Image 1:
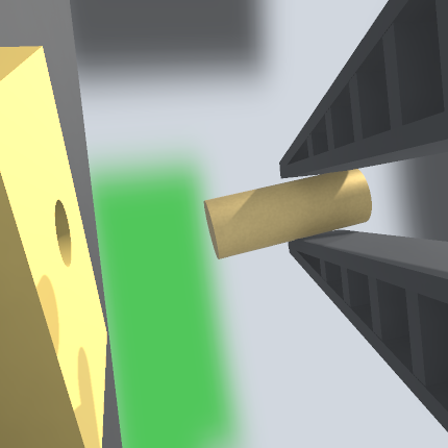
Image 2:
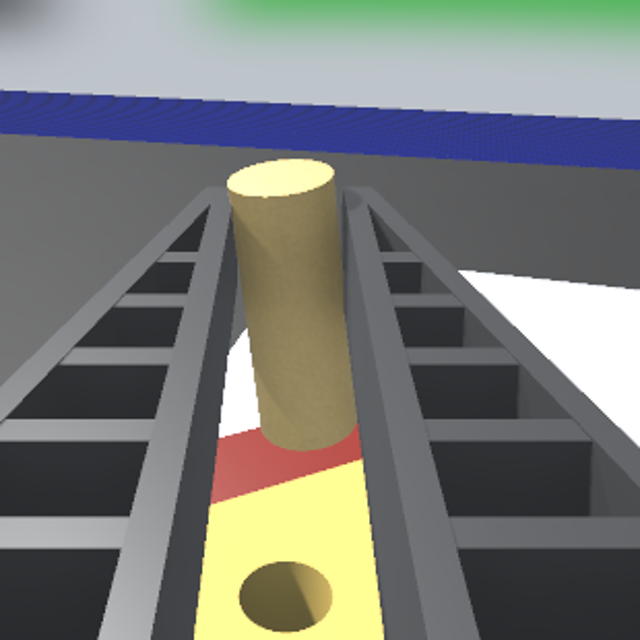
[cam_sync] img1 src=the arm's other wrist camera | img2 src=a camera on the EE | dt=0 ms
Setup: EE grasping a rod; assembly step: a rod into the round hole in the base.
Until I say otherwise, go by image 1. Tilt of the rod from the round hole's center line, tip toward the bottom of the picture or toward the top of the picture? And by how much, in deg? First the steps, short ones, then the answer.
Tip at (211, 230)
30 mm back along its center line: (316, 205)
If it were straight, that would be at (317, 216)
The difference has a component of 11.3 px toward the top of the picture
At about 3.57 px/mm, that's 11.3 / 3.57 = 3.2 mm
Its rear end leans asin(3.2 / 30) = 6° that way, so its tip points toward the bottom of the picture
Final answer: 6 deg down
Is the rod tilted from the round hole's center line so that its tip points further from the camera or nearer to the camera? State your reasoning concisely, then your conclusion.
If it were straight, the rod would be seen about 97° from end-on
It's seen about 95° from end-on
Its rear end leans 97 - 95 = 2° nearer to the camera, so its tip points further from the camera
Final answer: Further
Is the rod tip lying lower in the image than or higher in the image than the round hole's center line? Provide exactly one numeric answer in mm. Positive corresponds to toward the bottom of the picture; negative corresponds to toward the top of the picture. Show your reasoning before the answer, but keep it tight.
Tip at (211, 230), round hole at (63, 233)
Gap along the axis ≈ 36.0 mm
Pushed straight in, it lands at (65, 249)
Its miss has a component of 15.7 px toward the bottom of the picture
Scale that way ≈ 4.07 px/mm
Offset = 15.7 / 4.07 = 3.9 mm
Final answer: 3.9
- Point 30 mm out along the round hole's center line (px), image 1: (186, 218)
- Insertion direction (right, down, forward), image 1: [-0.96, 0.13, -0.25]
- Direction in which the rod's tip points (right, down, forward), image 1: [-0.95, 0.23, -0.21]
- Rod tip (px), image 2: (308, 420)
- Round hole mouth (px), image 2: (285, 595)
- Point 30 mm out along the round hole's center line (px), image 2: (285, 449)
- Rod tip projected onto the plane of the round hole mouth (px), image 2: (307, 597)
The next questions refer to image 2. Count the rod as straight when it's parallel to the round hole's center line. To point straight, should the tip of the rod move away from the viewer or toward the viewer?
toward
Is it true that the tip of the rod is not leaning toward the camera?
Yes
